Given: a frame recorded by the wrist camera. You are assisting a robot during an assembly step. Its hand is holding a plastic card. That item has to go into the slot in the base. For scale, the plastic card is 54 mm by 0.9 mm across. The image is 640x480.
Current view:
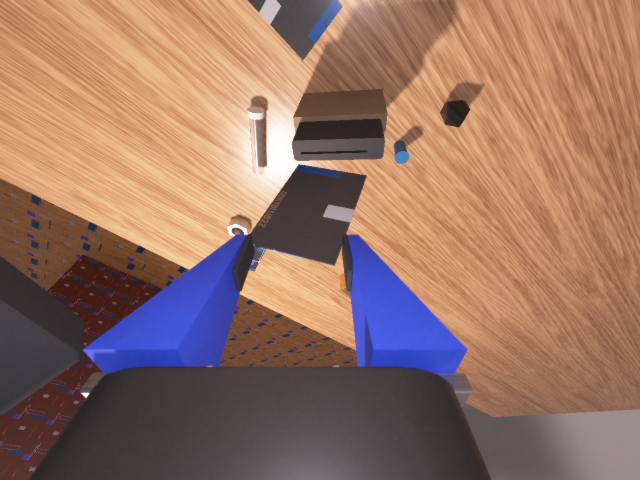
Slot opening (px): (333, 152)
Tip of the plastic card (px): (331, 169)
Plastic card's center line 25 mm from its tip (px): (321, 189)
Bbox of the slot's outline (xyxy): [301, 150, 367, 154]
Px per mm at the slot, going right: 1.2
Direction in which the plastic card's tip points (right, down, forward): [0.31, -0.71, 0.63]
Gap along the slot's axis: 25 mm
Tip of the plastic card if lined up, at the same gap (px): (331, 168)
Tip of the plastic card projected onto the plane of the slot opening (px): (333, 154)
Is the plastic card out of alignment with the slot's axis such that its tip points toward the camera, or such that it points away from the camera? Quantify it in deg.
Toward, 3°
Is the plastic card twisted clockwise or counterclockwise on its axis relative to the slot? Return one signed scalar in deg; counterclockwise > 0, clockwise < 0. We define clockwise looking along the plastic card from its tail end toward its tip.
-4
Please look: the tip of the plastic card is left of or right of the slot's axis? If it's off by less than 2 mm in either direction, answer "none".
none
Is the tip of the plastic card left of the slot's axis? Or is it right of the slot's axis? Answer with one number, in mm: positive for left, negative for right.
0
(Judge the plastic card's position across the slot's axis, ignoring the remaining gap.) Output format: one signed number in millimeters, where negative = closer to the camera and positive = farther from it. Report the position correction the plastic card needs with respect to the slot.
-2
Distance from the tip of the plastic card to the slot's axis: 2 mm
